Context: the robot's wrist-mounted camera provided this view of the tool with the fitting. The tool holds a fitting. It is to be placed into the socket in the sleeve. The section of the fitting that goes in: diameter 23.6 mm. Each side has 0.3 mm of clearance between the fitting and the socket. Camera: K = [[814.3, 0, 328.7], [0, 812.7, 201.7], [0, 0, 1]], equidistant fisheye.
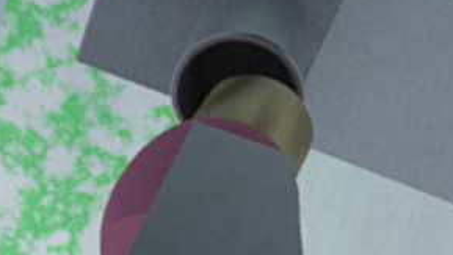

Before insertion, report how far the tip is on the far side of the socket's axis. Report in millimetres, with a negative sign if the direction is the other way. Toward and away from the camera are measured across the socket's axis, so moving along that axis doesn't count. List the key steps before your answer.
Tip at (259, 122), socket at (237, 97)
Gap along the axis ≈ 5.0 mm
Pushed straight in, it lands at (261, 113)
Its miss has a component of 11.3 px further from the camera
Scale that way ≈ 4.4 px/mm
Offset = 11.3 / 4.4 = 2.6 mm
Answer: 2.6

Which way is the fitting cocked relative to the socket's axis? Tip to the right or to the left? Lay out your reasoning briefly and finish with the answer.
Tip at (259, 122)
10 mm back along its center line: (243, 149)
If it were straight, that would be at (256, 142)
The difference has a component of 11.4 px to the left
At about 5.12 px/mm, that's 11.4 / 5.12 = 2.2 mm
Its rear end leans asin(2.2 / 10) = 13° that way, so its tip points to the right
Answer: Right

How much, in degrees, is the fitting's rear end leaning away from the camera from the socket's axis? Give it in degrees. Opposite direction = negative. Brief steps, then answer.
Tip at (259, 122)
10 mm back along its center line: (243, 149)
If it were straight, that would be at (256, 142)
The difference has a component of 10.6 px further from the camera
At about 4.64 px/mm, that's 10.6 / 4.64 = 2.3 mm
Its rear end leans asin(2.3 / 10) = 13° that way, so its tip points nearer to the camera
Answer: 13
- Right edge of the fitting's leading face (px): (311, 139)
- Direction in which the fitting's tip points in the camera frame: [0.25, -0.61, 0.75]
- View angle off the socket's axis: 22°
